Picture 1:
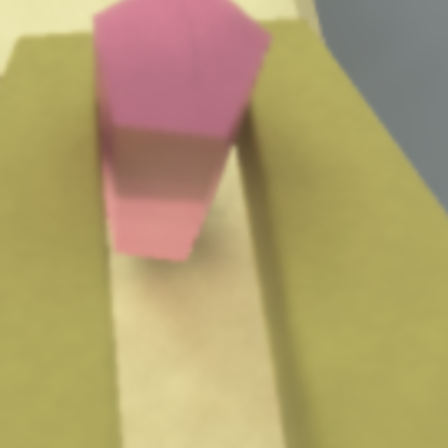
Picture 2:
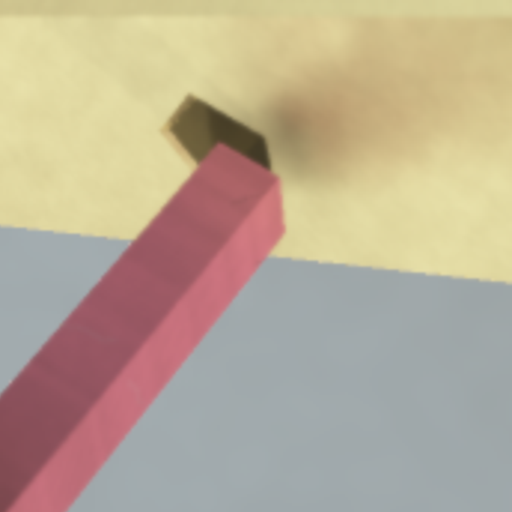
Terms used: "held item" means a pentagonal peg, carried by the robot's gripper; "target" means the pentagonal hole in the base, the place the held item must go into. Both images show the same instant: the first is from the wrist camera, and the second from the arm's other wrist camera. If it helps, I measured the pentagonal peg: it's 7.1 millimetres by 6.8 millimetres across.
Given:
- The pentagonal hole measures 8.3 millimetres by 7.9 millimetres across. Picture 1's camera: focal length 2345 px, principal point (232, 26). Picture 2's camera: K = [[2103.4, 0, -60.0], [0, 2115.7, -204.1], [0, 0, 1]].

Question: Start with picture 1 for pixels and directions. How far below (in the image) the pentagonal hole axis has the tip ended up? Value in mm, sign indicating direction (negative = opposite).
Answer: 4
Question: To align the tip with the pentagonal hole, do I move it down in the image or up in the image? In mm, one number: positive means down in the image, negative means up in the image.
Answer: -4
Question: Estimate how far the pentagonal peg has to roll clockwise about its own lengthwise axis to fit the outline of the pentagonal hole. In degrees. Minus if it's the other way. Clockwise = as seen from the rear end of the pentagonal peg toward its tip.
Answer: -0.8
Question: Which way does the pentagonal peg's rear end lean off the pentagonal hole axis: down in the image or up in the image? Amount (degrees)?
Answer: down, 4.6°
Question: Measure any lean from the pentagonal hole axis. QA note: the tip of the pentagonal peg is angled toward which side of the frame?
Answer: Left
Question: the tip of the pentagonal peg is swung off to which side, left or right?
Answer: left
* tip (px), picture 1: (155, 208)
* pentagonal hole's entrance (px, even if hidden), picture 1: (156, 162)
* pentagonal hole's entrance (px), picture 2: (220, 152)
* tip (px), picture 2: (240, 192)
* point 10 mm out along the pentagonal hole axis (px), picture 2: (135, 255)
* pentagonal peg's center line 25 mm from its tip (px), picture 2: (21, 456)
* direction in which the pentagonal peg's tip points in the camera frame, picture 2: [0.58, -0.46, 0.67]
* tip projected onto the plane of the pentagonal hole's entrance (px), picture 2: (265, 161)
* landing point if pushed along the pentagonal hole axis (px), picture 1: (160, 217)
